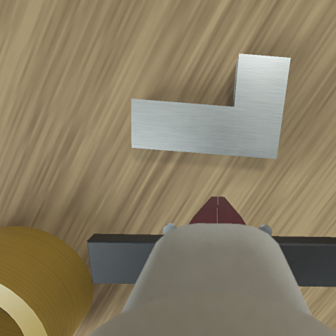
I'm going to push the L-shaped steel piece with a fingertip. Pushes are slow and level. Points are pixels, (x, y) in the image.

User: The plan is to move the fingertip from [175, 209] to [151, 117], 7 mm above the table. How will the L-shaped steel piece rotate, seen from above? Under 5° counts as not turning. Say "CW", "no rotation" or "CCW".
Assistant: CW
